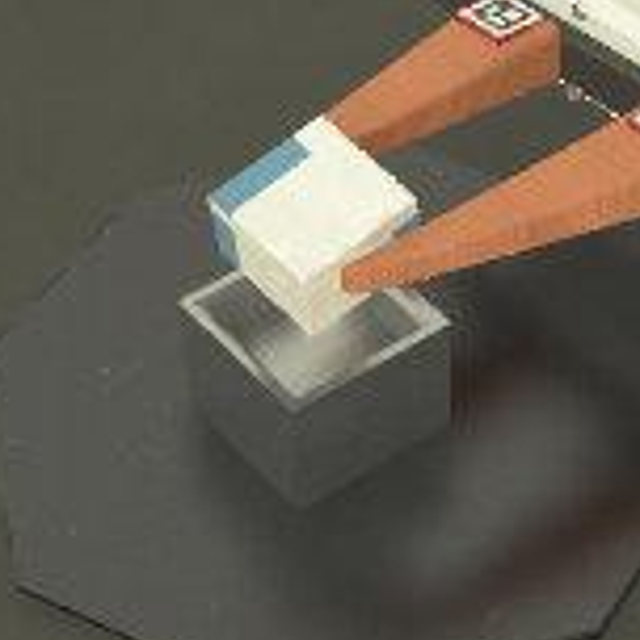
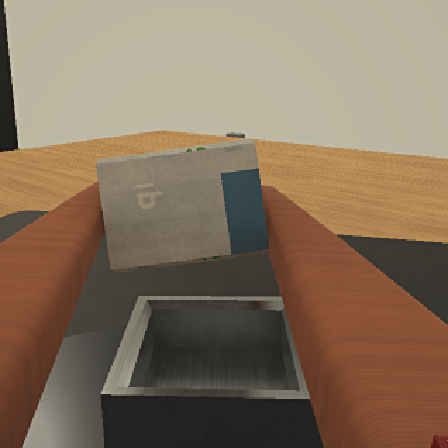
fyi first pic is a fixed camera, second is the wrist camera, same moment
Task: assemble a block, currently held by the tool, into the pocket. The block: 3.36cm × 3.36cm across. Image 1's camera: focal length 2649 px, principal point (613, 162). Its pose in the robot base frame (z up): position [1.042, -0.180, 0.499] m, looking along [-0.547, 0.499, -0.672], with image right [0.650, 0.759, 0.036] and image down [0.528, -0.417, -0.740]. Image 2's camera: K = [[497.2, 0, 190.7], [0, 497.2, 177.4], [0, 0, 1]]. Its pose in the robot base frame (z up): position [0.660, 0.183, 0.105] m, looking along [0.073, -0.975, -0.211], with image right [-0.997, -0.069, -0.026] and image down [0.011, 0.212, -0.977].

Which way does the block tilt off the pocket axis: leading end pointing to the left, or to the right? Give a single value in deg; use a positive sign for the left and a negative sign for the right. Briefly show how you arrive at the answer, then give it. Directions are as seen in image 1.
Leading end at (322, 255)
20 mm back along its center line: (313, 206)
If it were straight, that would be at (318, 193)
The difference has a component of 5.7 px to the left
At about 4.4 px/mm, that's 5.7 / 4.4 = 1.3 mm
Its upper end leans asin(1.3 / 20) = 4° that way, so its leading end points to the right
Answer: -4
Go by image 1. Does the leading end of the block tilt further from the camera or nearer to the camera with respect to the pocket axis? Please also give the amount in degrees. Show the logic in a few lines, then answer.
Leading end at (322, 255)
20 mm back along its center line: (313, 206)
If it were straight, that would be at (318, 193)
The difference has a component of 11.2 px nearer to the camera
At about 2.96 px/mm, that's 11.2 / 2.96 = 3.8 mm
Its upper end leans asin(3.8 / 20) = 11° that way, so its leading end points further from the camera
Answer: further, 11 degrees
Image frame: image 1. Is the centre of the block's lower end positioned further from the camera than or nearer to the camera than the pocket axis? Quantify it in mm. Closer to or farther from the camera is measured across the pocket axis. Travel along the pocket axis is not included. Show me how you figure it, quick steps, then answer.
Image 1: leading end at (322, 255), pocket at (314, 311)
Image 2: leading end at (192, 249), pocket at (214, 337)
Let g be the gap along the axis, d the offset away from image 1's camera, and s the offset to the right in image 1
s ≈ 2.6 mm
In image 1 it looks 13.1 mm out along the axis: 0.7 g + 0.71 d = 13.1
In image 2 it looks 20.5 mm out along the axis: 0.87 g - 0.29 d - 0.41 s = 20.5
Solving: g = 23.3 mm, d = -4.5 mm
Answer: nearer, 4.5 mm
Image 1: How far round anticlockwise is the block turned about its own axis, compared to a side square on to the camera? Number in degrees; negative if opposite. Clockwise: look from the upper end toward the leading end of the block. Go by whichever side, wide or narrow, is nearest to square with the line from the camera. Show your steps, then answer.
Across its leading end, its midline runs from (270, 294) to (373, 217)
Square to the camera, that would run from (255, 266) to (389, 244)
So it's rolled about 32° anticlockwise
Answer: 32
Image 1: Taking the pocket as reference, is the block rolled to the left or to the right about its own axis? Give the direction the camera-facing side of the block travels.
right
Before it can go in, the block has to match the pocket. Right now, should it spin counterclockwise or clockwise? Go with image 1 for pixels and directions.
clockwise
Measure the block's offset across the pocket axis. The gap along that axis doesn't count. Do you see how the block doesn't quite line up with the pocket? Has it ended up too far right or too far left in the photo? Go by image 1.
It's ended up too far right.
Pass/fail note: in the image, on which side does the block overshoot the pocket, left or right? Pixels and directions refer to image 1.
Right
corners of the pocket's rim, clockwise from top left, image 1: (205, 303), (331, 236), (423, 320), (296, 391)
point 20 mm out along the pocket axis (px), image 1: (310, 253)
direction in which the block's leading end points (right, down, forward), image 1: [0.01, 0.59, 0.80]
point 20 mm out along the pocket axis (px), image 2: (213, 262)
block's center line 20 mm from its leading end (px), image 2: (180, 168)
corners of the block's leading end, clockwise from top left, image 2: (136, 245), (250, 230), (264, 253), (117, 273)
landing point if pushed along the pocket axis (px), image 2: (194, 336)
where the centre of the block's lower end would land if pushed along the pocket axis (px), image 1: (325, 324)
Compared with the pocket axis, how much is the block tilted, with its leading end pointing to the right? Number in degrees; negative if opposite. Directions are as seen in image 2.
7
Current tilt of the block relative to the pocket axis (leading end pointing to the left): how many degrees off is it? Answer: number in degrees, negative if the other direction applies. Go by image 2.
-7
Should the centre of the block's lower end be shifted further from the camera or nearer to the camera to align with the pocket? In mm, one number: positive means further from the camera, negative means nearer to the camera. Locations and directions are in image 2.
-0.6
